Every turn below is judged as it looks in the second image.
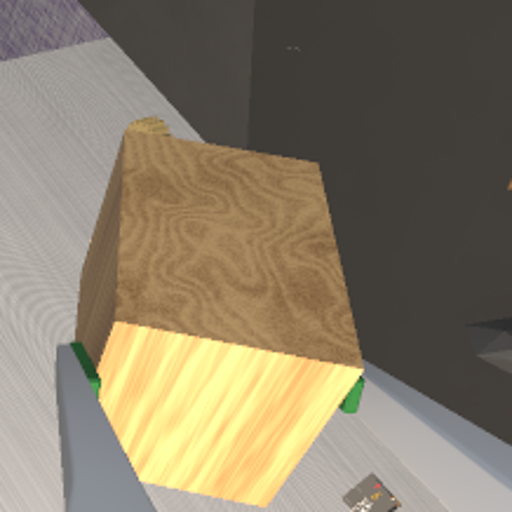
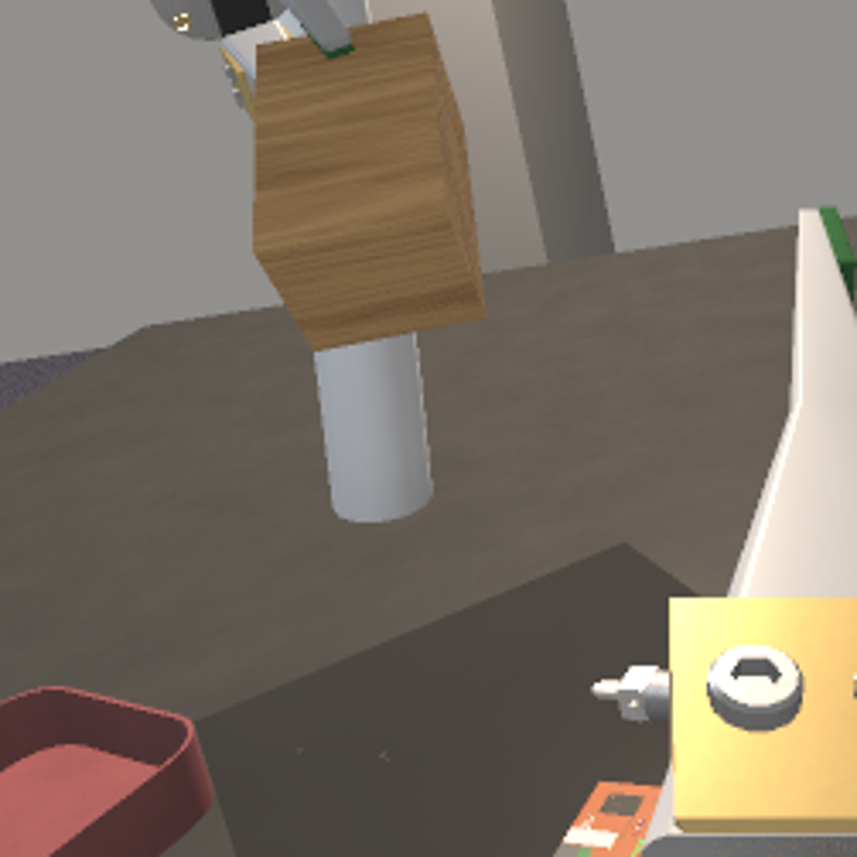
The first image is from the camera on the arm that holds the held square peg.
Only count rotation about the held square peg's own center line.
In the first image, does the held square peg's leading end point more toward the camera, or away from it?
Away
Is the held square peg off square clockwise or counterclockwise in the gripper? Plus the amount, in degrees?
Counterclockwise, 4°
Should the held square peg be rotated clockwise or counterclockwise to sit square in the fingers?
Clockwise
